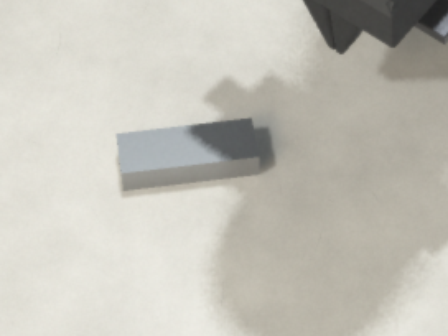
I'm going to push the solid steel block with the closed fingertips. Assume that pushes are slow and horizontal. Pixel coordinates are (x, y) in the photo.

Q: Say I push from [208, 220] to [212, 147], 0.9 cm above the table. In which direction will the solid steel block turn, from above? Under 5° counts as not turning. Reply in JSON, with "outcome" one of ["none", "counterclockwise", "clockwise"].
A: {"outcome": "counterclockwise"}
